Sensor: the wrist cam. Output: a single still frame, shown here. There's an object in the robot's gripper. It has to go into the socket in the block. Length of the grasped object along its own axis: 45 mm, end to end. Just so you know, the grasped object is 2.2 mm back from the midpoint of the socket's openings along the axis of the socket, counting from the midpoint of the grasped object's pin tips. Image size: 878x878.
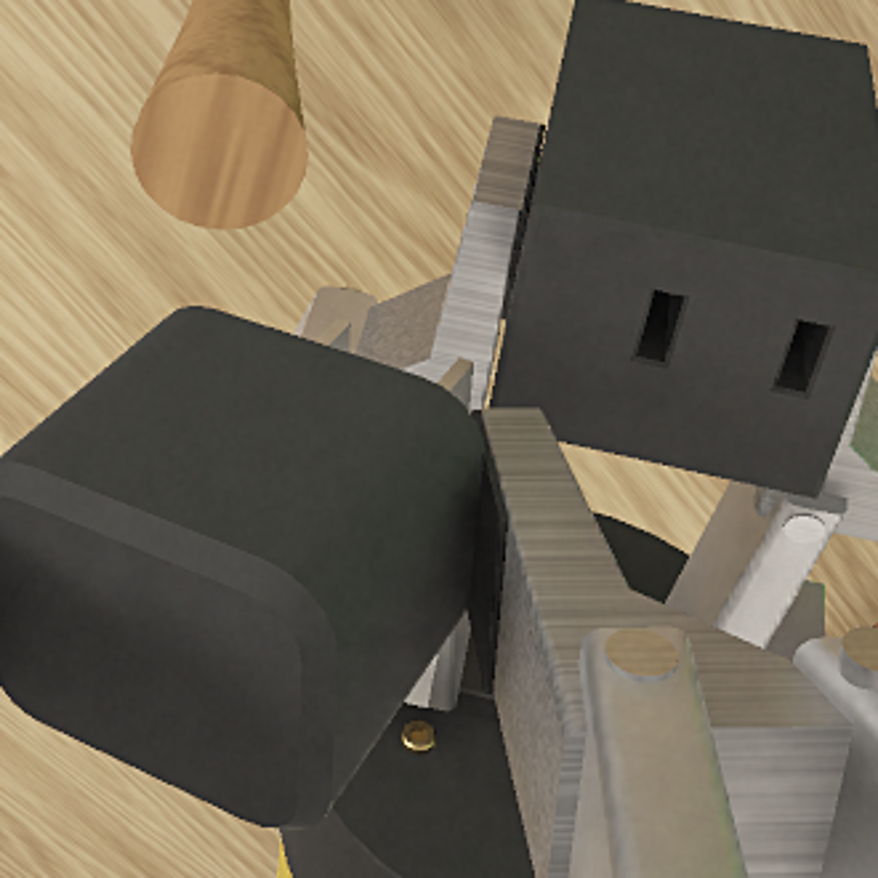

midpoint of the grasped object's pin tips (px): (403, 365)
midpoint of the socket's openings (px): (730, 344)
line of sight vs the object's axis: 41 degrees
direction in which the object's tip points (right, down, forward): [0.50, -0.45, 0.74]
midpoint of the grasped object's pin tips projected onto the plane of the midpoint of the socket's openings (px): (407, 352)
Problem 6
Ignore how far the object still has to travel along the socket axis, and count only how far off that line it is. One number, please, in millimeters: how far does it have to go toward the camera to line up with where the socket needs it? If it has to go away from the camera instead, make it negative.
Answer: +6 mm
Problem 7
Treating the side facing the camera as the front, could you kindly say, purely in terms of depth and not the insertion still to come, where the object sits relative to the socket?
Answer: Behind it
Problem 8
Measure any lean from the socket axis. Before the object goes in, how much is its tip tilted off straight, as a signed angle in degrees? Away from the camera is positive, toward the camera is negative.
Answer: +2°
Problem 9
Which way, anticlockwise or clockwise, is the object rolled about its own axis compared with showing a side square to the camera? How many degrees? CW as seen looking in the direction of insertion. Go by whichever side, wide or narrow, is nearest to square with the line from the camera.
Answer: 31 degrees anticlockwise
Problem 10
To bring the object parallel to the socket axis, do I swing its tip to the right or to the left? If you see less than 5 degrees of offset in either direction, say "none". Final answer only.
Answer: left
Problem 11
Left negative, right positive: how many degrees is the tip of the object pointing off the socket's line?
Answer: 17°
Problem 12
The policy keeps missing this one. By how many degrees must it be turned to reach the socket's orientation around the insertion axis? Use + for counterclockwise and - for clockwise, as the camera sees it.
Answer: -6°
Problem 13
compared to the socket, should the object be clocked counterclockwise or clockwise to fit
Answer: clockwise
